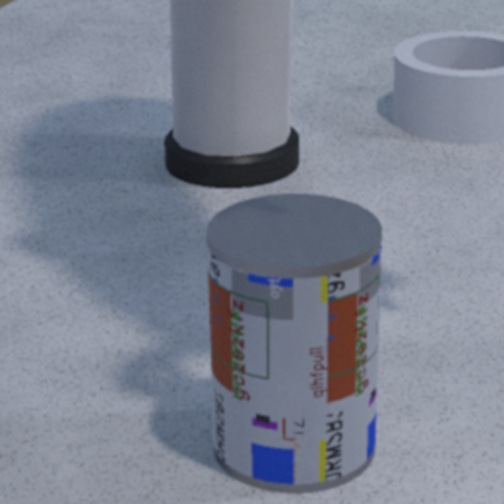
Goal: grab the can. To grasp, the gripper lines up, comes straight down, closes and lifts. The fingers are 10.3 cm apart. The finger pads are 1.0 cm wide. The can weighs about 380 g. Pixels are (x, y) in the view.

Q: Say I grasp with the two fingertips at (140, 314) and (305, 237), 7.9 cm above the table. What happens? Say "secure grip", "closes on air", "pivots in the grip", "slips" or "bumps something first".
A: slips
